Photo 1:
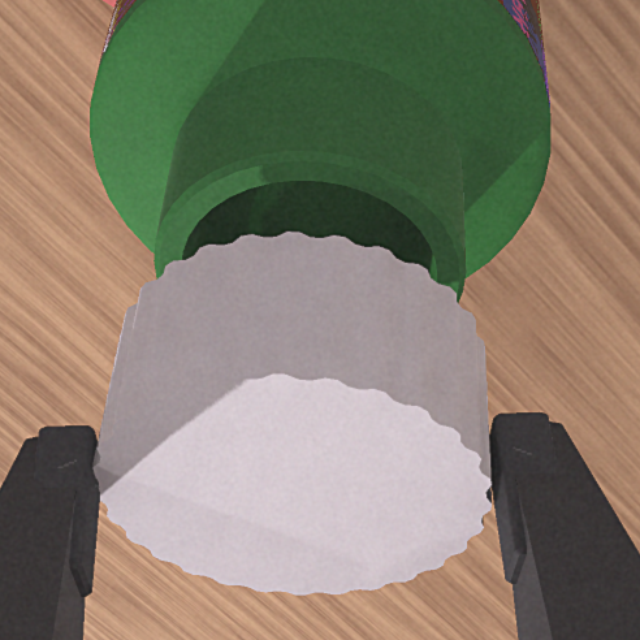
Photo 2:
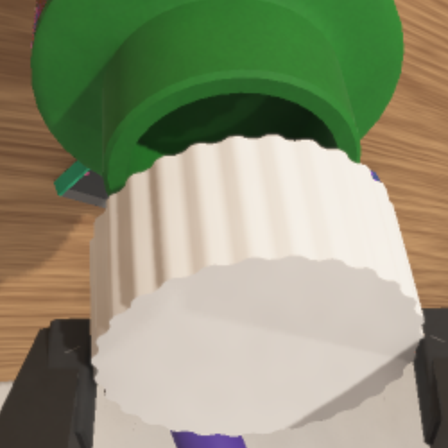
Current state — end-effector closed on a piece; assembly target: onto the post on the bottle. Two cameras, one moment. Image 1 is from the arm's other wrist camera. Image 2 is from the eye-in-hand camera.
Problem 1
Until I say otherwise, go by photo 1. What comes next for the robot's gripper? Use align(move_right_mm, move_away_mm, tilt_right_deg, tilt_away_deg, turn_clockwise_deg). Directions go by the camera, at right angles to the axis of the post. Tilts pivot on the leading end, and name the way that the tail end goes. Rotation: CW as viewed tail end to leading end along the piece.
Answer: align(0.0, 0.0, 0, 0, 0)
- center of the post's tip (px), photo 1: (308, 280)
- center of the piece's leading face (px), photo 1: (301, 367)
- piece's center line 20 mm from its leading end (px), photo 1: (291, 497)
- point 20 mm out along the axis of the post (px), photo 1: (299, 395)
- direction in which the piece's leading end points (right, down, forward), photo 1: [0.06, -0.82, 0.57]
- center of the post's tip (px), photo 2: (233, 172)
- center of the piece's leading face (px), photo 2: (243, 245)
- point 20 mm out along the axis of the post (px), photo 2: (247, 269)
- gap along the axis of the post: 15.4 mm
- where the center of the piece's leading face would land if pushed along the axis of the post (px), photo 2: (233, 172)
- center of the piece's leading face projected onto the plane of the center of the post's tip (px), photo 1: (308, 281)
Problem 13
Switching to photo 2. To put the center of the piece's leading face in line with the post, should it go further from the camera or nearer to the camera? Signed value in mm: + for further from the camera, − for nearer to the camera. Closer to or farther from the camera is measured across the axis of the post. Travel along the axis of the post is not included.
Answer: 0.0
